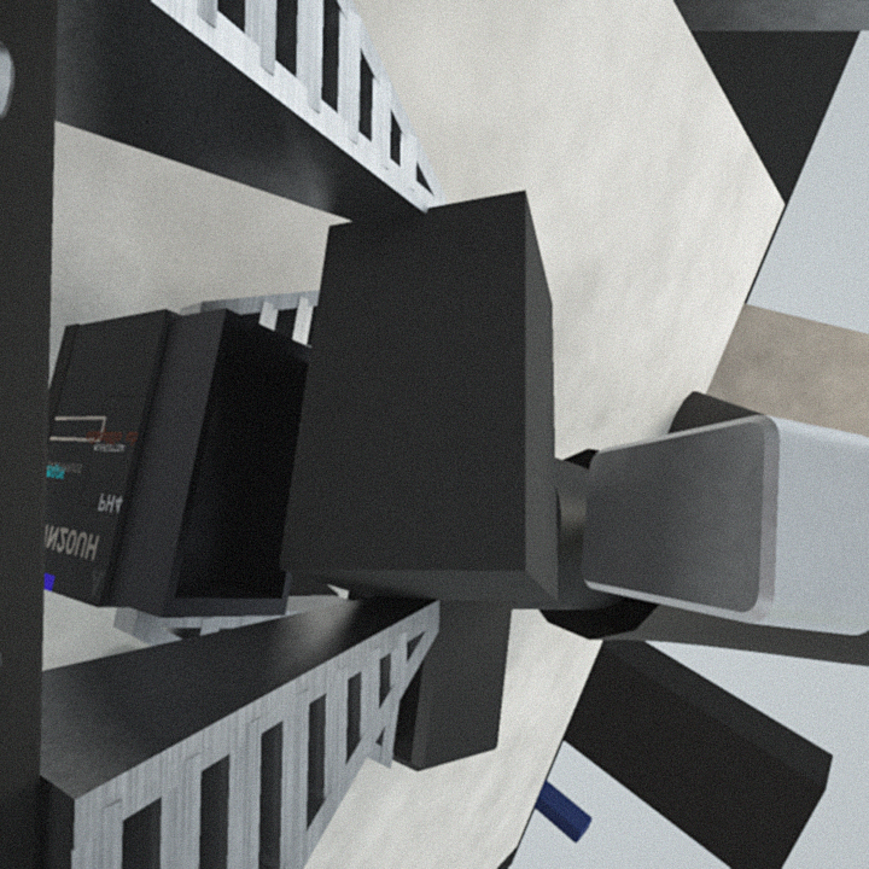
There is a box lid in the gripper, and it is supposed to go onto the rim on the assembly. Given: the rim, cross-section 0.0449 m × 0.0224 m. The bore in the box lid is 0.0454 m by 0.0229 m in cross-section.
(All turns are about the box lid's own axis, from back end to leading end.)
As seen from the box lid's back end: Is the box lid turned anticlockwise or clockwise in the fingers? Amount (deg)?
21° clockwise
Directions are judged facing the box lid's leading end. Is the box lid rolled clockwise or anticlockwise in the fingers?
anticlockwise
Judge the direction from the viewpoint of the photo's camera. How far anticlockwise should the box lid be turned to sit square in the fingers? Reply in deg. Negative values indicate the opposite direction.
21
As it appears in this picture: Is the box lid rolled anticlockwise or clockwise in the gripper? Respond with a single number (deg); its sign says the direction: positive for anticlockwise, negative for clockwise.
-21
